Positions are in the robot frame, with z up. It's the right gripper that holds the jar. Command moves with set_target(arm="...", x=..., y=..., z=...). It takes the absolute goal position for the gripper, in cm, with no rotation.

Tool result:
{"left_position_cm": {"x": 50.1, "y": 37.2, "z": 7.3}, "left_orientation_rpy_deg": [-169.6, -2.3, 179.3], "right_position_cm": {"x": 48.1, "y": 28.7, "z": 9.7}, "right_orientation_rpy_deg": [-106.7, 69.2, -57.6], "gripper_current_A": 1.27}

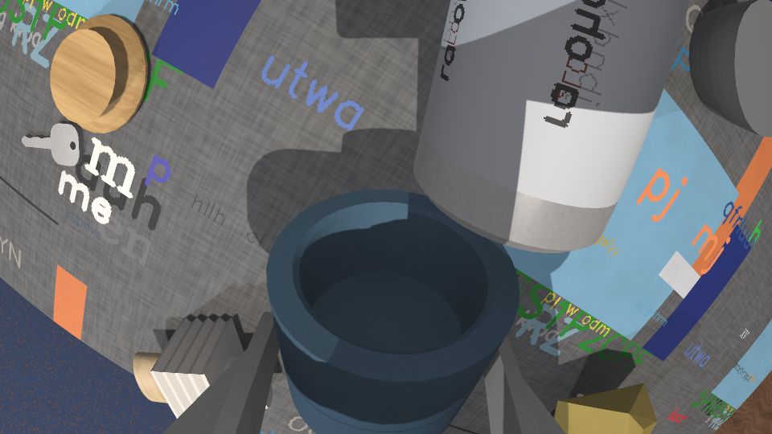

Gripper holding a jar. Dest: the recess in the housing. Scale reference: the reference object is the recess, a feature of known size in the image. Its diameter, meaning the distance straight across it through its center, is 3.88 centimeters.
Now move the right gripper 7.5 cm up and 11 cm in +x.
set_target(arm="right", x=59.1, y=28.7, z=17.2)
